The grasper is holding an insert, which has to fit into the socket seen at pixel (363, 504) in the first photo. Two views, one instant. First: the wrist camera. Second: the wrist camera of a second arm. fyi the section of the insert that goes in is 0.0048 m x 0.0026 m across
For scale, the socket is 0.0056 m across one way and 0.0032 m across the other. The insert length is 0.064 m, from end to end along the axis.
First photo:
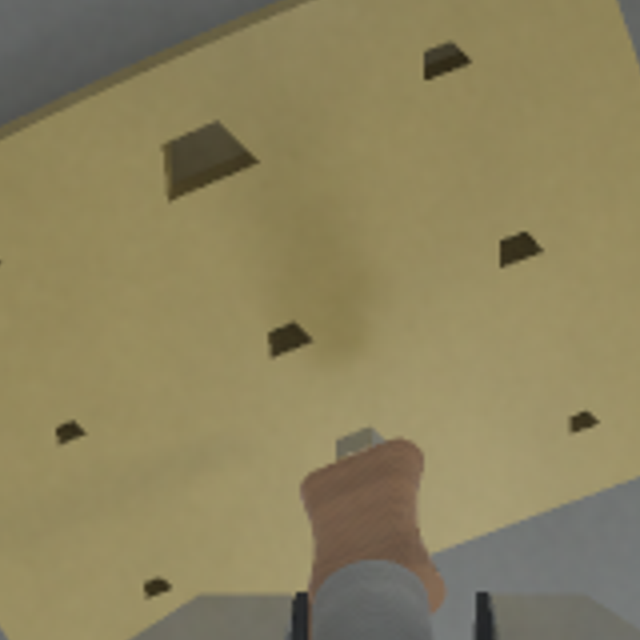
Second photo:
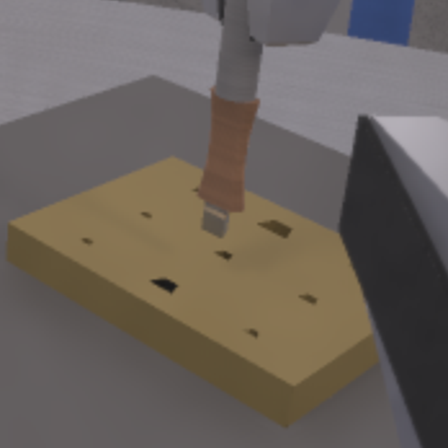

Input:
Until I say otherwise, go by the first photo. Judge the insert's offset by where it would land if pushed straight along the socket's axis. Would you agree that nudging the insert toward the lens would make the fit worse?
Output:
Yes
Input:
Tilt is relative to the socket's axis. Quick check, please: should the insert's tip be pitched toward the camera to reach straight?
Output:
Yes
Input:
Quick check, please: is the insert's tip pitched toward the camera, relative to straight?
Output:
No
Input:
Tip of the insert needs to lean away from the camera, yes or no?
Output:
No
